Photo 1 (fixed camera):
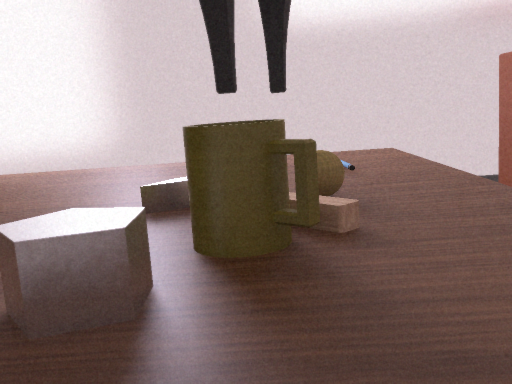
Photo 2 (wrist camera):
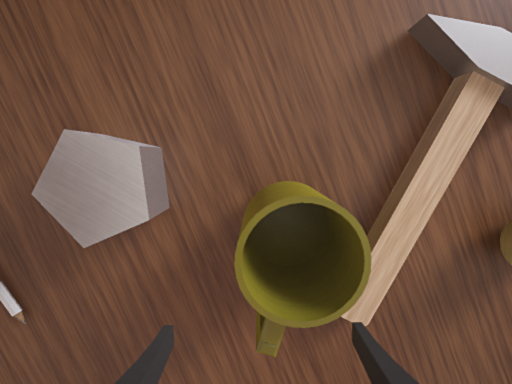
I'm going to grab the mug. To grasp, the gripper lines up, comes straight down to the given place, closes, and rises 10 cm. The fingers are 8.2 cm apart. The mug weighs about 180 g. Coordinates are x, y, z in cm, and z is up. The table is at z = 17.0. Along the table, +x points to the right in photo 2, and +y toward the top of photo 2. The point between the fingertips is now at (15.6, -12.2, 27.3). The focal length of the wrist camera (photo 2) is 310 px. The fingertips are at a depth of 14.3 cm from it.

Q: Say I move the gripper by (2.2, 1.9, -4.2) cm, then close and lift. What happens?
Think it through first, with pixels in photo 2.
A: Open fingertips: (229, 263) and (368, 260)
Their height above the table: 6.1 cm
Way in: clear.
The fingers overlap it by 2.4 cm from their tips.
Width at the pads: 6.8 cm
Once gripped, the pads press on it head-on.
Weight: about 180 g
Center of mass: (289, 247), 0.2 cm horizontally from the middle of where it's gripped
The pads can hold that.
Answer: It's held firmly, and lifts cleanly.

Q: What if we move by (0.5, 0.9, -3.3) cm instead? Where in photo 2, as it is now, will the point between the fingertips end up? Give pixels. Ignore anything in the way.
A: (271, 284)

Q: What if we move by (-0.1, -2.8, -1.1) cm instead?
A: (261, 370)

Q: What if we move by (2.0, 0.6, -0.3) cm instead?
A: (304, 316)

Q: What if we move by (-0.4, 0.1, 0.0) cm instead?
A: (253, 329)

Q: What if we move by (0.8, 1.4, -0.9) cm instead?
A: (279, 294)

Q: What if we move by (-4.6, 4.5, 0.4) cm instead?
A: (155, 239)

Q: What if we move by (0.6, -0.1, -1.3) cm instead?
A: (274, 319)

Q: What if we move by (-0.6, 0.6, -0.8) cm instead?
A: (249, 311)
